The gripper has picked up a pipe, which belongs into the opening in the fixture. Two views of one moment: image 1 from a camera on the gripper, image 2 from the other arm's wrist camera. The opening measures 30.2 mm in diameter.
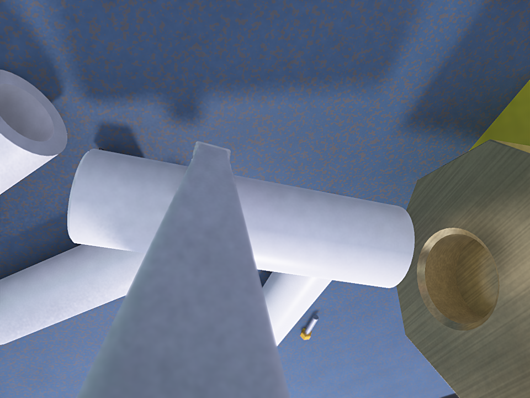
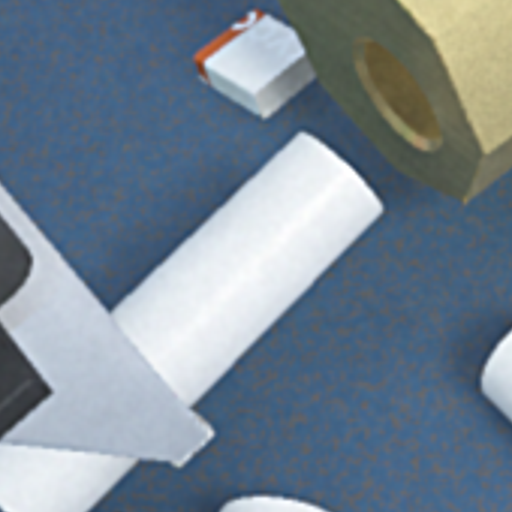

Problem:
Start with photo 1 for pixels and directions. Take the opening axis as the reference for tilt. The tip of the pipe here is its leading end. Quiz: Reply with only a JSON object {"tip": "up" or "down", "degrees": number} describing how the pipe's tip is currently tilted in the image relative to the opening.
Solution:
{"tip": "down", "degrees": 8}
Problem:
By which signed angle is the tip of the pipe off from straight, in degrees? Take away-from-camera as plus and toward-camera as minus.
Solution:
-9°
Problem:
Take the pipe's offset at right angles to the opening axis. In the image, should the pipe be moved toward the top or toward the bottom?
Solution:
Bottom
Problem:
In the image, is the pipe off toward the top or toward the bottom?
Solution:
Top
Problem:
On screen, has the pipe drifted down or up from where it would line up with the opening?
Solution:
Up
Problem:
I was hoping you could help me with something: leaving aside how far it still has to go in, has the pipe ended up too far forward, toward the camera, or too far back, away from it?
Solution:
back
